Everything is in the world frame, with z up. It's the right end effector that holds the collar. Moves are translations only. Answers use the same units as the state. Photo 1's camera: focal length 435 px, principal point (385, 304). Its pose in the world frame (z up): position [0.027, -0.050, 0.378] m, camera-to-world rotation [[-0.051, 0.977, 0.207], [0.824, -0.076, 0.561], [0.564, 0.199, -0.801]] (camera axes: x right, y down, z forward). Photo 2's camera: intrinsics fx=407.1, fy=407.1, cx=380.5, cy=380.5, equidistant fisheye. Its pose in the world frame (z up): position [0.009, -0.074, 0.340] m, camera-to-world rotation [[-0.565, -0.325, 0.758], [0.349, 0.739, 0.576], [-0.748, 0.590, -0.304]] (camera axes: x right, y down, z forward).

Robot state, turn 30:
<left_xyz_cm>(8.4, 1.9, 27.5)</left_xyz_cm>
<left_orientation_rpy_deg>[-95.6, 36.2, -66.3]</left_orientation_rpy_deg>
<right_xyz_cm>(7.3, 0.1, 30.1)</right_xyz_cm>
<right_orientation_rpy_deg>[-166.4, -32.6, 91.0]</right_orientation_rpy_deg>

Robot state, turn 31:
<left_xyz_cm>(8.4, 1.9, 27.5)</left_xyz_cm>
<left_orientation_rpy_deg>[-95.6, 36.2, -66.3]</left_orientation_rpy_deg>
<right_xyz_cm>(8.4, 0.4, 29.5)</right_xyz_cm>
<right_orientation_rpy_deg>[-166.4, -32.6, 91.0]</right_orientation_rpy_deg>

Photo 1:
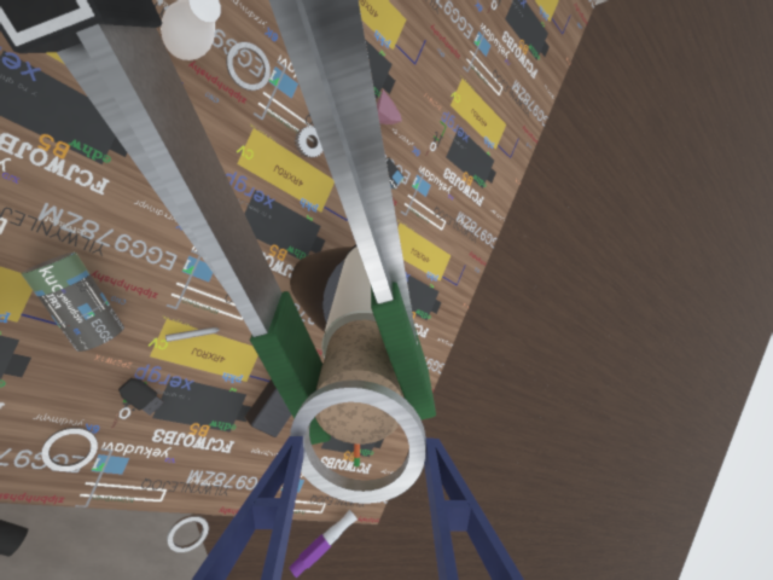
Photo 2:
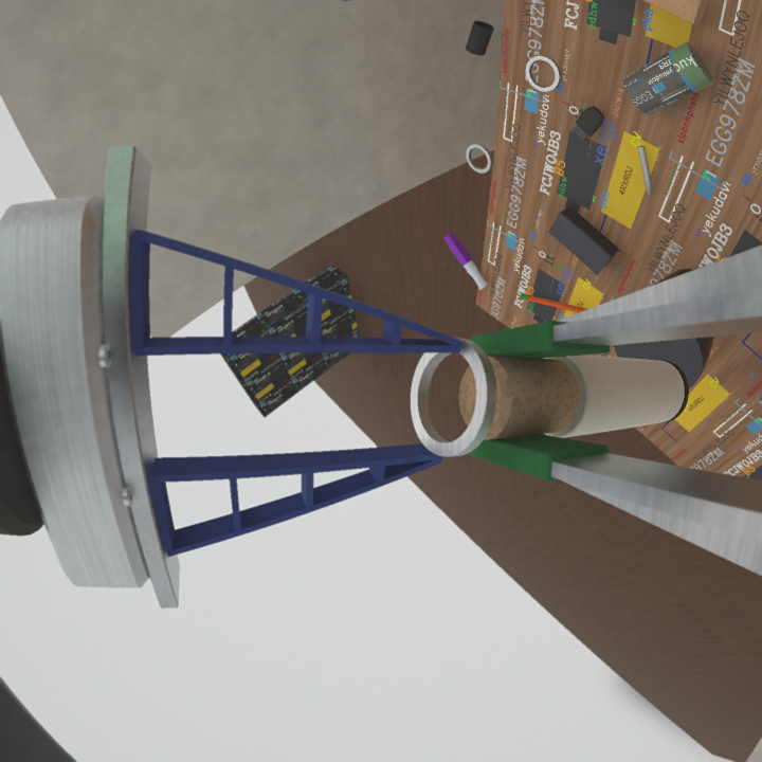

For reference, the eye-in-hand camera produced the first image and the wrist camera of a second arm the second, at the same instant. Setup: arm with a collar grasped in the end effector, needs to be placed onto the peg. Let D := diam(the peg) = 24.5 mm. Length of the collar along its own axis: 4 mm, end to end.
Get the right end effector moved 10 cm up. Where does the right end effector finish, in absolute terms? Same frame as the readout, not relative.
(8.4, 0.4, 39.5)
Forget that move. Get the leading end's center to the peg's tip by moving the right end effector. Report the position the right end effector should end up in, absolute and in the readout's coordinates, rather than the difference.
(8.0, 0.6, 29.0)
